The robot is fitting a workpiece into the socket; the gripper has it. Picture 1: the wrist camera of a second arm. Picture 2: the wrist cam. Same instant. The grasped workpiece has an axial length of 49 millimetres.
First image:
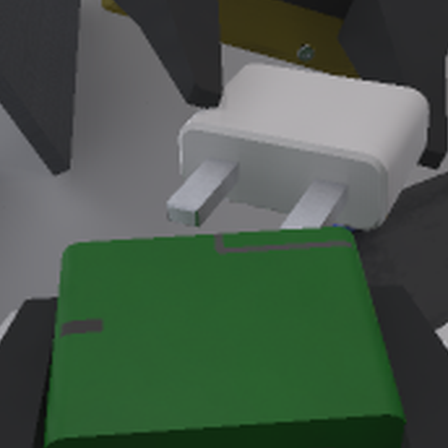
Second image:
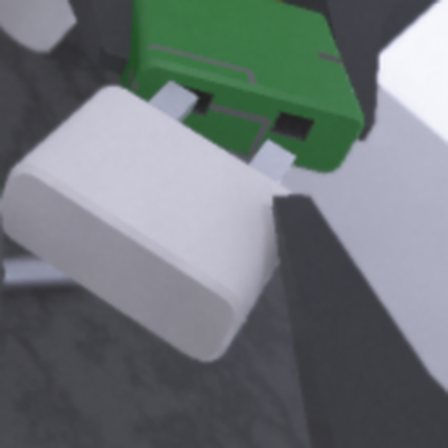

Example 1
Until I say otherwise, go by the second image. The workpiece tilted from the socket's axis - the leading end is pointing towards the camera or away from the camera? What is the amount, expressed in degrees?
13° away
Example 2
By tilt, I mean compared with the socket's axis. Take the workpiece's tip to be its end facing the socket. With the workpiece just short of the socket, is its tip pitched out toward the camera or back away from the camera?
Back away from the camera
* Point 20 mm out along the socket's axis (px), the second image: [256, 176]
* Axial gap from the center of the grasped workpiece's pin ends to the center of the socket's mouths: 6.8 mm
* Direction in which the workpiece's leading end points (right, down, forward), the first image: [-0.41, 0.52, -0.75]
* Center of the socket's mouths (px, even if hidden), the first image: [217, 259]
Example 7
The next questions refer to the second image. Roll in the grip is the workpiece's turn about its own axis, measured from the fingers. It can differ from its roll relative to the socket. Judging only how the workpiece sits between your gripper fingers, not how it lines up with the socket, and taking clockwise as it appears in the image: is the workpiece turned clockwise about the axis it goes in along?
Yes
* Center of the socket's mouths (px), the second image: [242, 113]
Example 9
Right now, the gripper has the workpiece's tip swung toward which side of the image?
Right
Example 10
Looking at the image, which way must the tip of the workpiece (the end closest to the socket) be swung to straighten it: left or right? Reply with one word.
left
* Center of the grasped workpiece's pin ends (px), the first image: [237, 228]
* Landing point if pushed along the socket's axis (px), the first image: [241, 253]
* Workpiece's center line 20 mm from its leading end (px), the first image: [280, 174]
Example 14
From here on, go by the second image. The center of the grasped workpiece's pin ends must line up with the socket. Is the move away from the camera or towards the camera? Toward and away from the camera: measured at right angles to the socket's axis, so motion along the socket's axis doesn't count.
Away
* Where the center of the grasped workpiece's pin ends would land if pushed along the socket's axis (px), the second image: [225, 104]
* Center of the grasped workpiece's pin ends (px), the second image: [229, 124]
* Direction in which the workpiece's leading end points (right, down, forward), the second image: [0.43, -0.46, 0.78]
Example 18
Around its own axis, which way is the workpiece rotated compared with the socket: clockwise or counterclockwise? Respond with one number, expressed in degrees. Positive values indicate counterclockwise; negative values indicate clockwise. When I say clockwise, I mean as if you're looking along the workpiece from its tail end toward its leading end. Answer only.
-2
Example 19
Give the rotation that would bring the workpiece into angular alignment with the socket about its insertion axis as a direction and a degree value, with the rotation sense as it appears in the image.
anticlockwise 2 deg
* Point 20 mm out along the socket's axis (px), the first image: [210, 190]
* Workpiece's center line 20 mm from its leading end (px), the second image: [188, 174]
